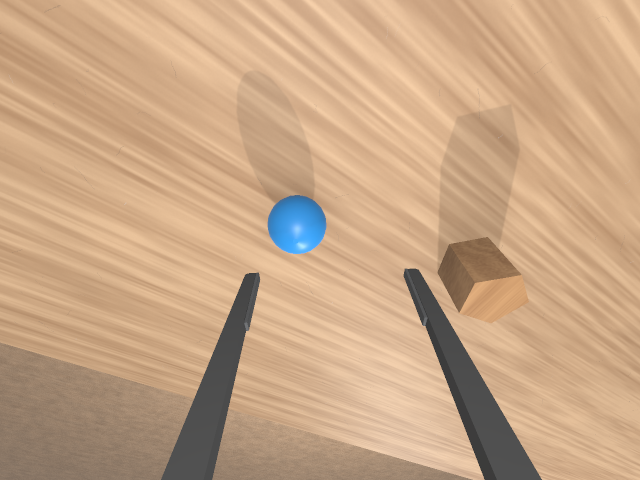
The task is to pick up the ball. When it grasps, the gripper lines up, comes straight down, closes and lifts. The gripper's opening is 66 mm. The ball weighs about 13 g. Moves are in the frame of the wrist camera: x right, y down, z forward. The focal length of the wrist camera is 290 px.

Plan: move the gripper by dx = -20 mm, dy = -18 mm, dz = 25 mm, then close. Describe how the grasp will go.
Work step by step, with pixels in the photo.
Open fingertips: [232, 237] and [353, 233]
Their height above the table: 30 mm
Way in: clear.
The fingers overlap it by 4 mm from their tips.
They meet a corner or a slope.
That's too steep for friction to hold.
Answer: It slips out of the fingers as they lift.

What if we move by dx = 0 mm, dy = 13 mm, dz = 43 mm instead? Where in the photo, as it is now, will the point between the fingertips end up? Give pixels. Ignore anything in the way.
[329, 286]

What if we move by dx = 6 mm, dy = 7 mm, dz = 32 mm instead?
[340, 279]
